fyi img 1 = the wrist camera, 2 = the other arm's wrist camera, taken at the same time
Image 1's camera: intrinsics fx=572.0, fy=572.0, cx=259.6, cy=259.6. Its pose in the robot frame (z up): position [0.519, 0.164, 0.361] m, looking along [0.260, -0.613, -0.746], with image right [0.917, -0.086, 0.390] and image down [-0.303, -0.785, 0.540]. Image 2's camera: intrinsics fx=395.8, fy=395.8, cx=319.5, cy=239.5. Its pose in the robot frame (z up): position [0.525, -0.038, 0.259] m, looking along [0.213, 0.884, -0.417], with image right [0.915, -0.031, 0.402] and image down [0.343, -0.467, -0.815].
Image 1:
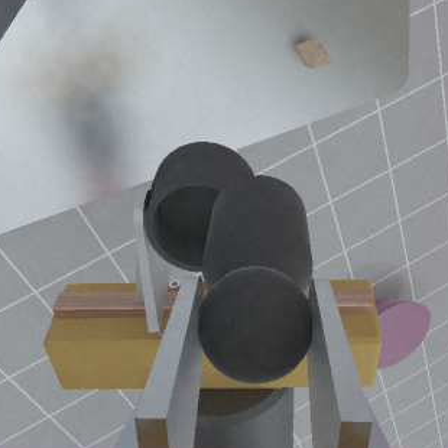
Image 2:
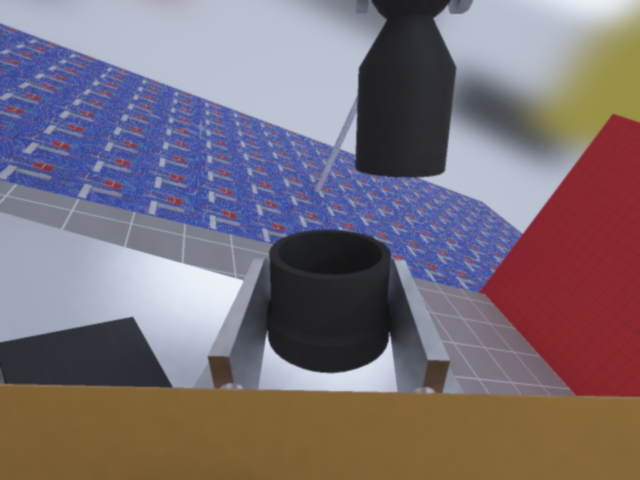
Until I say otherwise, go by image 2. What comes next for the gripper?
Tilt the held game piece's back end 2.9 degrees toward the viewer, pivoting on its leading end. Move the held game piece 18.7 mm to the left and 15.9 mm toward the viewer. Then slide it straight in.

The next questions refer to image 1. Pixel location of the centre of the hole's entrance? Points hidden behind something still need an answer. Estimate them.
(198, 227)

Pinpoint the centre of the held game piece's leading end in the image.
(259, 218)

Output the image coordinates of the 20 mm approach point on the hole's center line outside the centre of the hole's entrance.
(192, 261)

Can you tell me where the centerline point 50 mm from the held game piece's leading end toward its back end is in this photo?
(255, 324)

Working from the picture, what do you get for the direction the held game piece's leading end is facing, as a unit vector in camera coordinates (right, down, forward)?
[0.01, -0.49, 0.87]

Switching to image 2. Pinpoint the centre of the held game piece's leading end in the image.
(399, 170)

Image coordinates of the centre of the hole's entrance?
(330, 250)

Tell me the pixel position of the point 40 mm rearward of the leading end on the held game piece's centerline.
(409, 18)

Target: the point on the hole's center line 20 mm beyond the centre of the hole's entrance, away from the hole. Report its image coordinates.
(331, 182)

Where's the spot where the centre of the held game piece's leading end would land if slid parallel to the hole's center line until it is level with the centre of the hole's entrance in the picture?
(393, 234)

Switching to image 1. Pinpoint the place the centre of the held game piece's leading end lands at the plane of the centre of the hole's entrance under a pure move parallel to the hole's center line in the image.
(259, 187)

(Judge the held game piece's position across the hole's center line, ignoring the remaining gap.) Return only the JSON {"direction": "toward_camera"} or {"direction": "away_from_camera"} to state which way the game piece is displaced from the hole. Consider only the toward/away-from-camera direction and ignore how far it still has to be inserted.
{"direction": "toward_camera"}

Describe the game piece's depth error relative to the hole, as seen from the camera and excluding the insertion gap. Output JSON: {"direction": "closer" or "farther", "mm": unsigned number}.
{"direction": "closer", "mm": 16.9}

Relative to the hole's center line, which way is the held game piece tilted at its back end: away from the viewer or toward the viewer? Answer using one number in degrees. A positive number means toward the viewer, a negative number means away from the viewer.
2.9

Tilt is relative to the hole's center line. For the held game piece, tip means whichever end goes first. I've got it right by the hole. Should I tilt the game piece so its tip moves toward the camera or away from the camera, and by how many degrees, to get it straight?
Tip toward the camera, 2.9°
